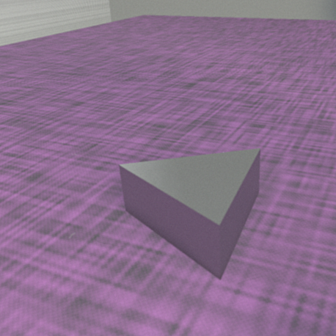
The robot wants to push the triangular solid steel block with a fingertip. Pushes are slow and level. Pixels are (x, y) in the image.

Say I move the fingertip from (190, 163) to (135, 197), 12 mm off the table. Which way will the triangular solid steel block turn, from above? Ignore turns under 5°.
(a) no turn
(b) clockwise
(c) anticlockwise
c
